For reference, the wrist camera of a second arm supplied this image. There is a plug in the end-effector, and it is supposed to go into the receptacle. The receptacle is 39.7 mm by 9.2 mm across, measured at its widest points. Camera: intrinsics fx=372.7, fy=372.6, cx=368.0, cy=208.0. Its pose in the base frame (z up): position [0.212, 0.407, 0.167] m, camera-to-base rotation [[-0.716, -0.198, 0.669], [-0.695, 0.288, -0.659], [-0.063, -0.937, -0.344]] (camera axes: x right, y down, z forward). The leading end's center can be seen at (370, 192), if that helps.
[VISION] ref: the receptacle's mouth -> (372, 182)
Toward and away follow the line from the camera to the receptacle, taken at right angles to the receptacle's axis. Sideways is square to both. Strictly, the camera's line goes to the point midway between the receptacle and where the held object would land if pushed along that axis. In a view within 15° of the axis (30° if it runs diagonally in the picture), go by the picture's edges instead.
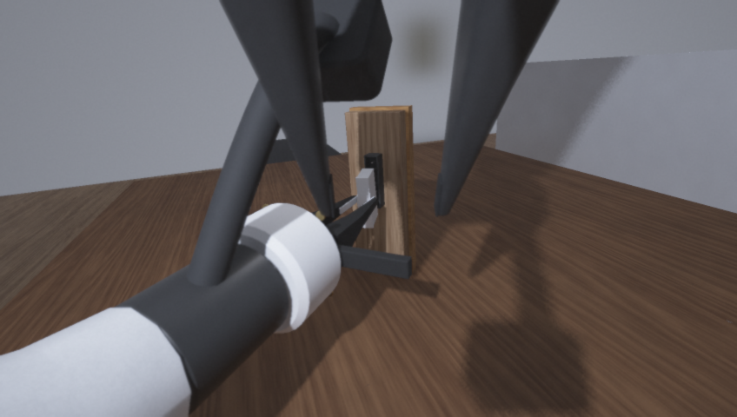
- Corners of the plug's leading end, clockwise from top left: (362, 168), (373, 168), (378, 214), (367, 214)
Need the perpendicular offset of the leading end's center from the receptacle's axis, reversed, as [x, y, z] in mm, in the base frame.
[-0.1, -0.1, 6.4]
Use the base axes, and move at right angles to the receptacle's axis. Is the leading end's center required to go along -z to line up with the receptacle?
No
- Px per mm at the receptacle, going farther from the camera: 1.1
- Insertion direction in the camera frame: [0.42, -0.34, 0.84]
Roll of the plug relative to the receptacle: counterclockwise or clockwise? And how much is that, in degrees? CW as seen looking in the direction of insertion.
Clockwise, 1 degree
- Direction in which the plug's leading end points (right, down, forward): [0.22, -0.47, 0.85]
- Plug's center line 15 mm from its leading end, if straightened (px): (361, 198)
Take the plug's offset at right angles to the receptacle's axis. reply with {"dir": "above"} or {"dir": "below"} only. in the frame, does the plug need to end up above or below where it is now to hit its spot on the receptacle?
{"dir": "above"}
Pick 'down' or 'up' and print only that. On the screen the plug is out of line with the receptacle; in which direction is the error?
down
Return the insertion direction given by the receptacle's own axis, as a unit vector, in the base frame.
[0.33, -0.94, 0.00]
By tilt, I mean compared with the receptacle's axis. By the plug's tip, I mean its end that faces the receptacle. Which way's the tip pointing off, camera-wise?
Away from the camera.
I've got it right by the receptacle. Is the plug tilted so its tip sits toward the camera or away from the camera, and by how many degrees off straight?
Tip away from the camera, 5°
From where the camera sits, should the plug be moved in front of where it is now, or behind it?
in front
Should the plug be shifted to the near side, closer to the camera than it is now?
Yes
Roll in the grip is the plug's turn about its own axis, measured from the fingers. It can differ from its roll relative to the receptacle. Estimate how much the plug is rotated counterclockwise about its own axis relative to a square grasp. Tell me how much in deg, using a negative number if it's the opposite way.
-1
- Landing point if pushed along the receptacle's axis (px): (372, 190)
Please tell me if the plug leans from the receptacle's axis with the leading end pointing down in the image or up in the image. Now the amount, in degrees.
Up, 13 degrees
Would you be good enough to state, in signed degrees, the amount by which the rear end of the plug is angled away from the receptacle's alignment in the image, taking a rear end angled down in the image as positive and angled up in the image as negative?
+13°
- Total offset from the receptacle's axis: 0.6 cm
